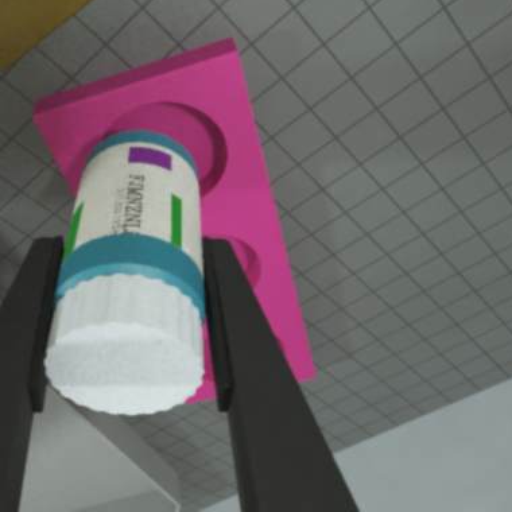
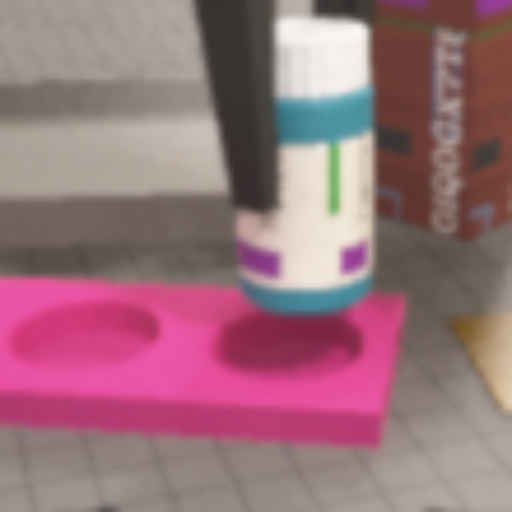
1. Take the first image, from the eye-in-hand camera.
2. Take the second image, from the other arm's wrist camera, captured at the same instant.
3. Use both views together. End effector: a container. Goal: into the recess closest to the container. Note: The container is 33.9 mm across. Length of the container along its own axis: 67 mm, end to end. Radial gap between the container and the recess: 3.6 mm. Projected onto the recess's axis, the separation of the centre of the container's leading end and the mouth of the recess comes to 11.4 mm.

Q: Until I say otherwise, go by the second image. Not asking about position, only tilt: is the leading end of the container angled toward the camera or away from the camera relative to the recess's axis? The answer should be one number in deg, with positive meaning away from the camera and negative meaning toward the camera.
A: -4
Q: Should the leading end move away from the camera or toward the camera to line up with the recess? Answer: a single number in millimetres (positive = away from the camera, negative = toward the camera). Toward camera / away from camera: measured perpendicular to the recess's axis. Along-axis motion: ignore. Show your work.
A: The second image: leading end at [305, 294], recess at [287, 343]
The first image: leading end at [140, 175], recess at [163, 159]
Let g be the gap along the axis, d the offset away from the second image's camera, and s the offset to the right in the second image
s ≈ 5.3 mm
In the second image it looks 12.5 mm out along the axis: 0.89 g + 0.46 d = 12.5
In the first image it looks -7.0 mm across the axis (right is positive): -0.91 d - 0.41 s = -7.0
Solving: g = 11.3 mm, d = 5.3 mm
Answer: -5.3
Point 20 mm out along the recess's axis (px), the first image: [165, 198]
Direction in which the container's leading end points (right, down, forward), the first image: [0.05, -0.62, 0.78]
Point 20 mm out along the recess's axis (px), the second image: [284, 273]
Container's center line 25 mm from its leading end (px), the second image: [303, 201]
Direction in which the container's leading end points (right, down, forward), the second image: [0.02, 0.89, 0.45]
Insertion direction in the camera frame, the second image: [0.03, 0.86, 0.51]
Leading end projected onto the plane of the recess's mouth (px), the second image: [307, 333]
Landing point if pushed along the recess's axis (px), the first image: [140, 154]
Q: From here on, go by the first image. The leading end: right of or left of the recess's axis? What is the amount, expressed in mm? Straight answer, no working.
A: Left, 7.1 mm
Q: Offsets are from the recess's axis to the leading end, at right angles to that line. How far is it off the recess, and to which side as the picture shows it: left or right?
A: 7.1 mm to the left
